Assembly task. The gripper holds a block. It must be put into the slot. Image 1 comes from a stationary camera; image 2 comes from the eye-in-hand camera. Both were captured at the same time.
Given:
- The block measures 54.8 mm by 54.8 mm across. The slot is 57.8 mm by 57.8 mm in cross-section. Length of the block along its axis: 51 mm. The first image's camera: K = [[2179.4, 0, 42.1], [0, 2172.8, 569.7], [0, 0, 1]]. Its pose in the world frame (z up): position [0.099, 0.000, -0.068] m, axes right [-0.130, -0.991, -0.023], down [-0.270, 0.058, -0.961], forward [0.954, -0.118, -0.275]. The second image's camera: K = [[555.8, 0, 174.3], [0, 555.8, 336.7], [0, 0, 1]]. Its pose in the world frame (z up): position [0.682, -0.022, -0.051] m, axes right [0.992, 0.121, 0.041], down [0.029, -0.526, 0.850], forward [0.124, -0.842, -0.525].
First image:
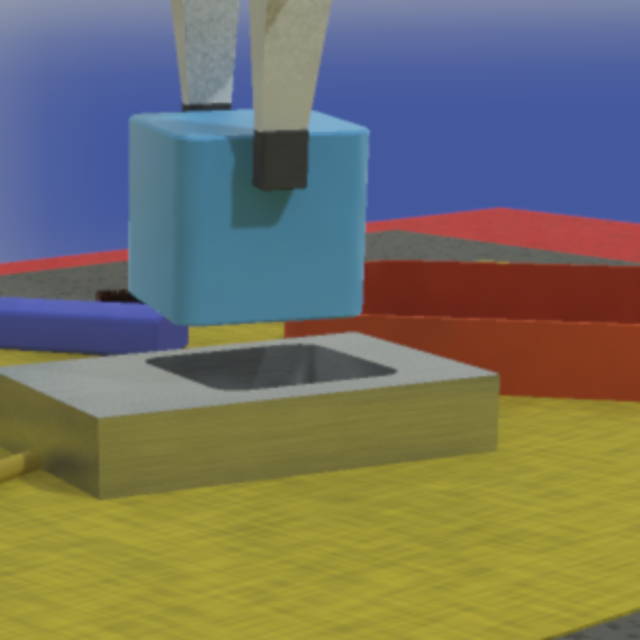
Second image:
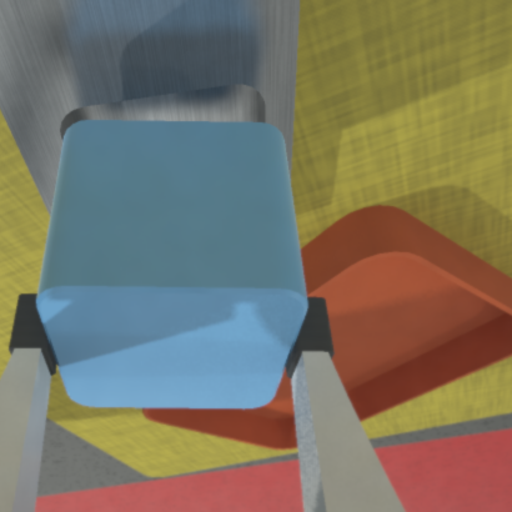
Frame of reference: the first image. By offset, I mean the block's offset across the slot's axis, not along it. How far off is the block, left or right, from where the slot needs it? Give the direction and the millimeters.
7.6 mm left
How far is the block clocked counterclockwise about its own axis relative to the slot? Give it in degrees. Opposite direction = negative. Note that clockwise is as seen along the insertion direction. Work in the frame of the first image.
-8.5
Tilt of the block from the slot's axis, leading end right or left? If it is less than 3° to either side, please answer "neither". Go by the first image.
neither
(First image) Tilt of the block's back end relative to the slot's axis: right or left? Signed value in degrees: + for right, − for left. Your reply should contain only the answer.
1.2
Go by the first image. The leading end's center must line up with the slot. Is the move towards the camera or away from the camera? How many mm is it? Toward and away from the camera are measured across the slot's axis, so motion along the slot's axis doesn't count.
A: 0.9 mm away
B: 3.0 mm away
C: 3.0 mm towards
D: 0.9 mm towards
B
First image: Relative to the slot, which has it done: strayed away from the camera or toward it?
toward
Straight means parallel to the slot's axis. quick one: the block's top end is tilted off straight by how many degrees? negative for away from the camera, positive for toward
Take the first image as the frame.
+2.6°
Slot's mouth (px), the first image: (268, 366)
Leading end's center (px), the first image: (242, 303)
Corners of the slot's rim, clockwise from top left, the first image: (134, 359), (308, 341), (409, 373), (224, 393)
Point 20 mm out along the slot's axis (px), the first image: (269, 296)
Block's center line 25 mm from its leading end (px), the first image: (244, 214)
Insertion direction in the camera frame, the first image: [0.02, 0.96, 0.27]
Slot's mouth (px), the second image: (171, 178)
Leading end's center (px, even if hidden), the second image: (173, 202)
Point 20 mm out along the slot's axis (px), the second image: (174, 226)
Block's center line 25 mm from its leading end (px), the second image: (172, 273)
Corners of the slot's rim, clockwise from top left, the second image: (51, 111), (265, 79), (265, 229), (103, 249)
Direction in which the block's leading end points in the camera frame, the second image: [0.01, -0.85, 0.52]
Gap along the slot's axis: 18.6 mm
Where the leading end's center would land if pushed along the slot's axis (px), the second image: (171, 157)
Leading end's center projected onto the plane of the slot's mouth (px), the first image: (242, 368)
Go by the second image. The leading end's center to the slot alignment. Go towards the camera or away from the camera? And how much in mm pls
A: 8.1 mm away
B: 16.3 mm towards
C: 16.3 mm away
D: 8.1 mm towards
A
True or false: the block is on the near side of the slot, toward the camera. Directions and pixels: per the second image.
True
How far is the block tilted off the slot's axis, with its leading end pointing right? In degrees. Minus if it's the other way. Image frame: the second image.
2.8
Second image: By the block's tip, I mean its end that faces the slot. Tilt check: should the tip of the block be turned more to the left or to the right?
left
